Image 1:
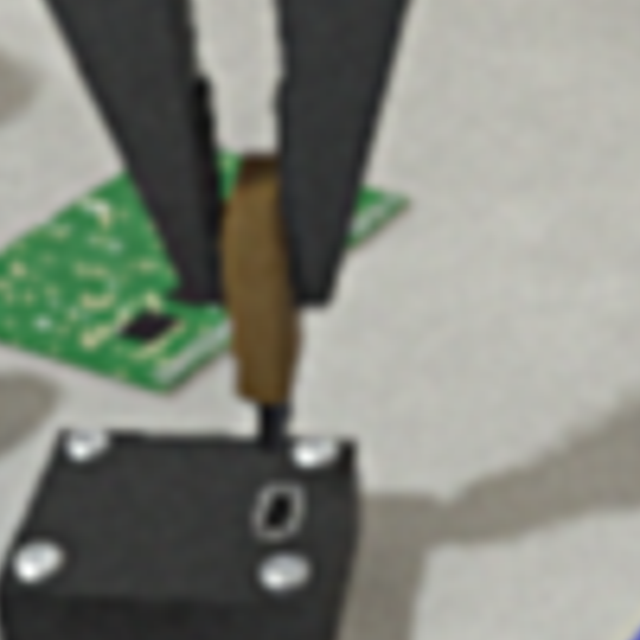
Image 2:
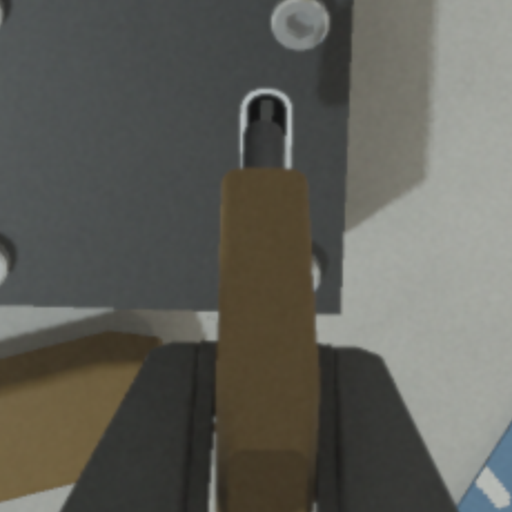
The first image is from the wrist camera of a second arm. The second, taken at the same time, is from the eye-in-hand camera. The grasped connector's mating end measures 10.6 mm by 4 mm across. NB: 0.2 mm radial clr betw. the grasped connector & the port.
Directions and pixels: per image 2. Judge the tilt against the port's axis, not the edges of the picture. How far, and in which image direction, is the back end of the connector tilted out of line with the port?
2° to the right
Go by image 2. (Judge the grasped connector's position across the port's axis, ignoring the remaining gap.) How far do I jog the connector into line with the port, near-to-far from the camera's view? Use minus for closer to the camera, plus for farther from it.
+3.2 mm
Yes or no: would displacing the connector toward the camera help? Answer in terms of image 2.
No
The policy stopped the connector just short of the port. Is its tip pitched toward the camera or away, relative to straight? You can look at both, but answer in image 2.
Its tip is pitched toward the camera.
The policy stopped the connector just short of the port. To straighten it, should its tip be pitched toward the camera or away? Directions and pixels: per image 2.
Its tip should be pitched away from the camera.
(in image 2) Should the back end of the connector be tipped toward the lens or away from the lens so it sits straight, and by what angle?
Toward the lens, 7°
